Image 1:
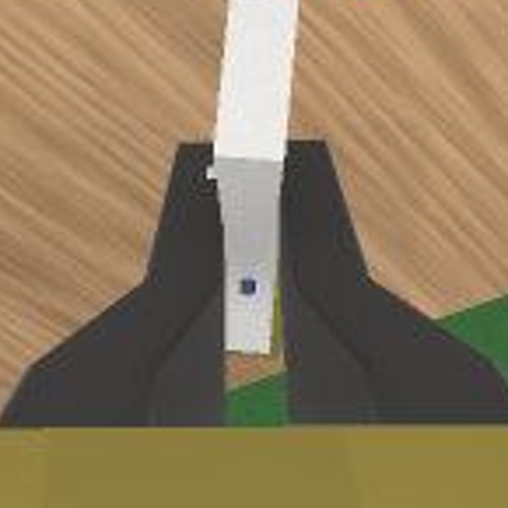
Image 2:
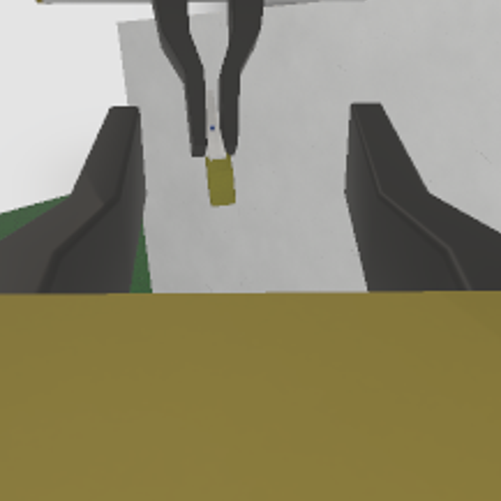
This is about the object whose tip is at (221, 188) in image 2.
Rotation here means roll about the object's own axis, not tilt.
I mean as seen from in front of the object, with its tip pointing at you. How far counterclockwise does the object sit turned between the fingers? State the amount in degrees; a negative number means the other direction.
6

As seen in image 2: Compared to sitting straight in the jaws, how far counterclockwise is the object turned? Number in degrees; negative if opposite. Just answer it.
6
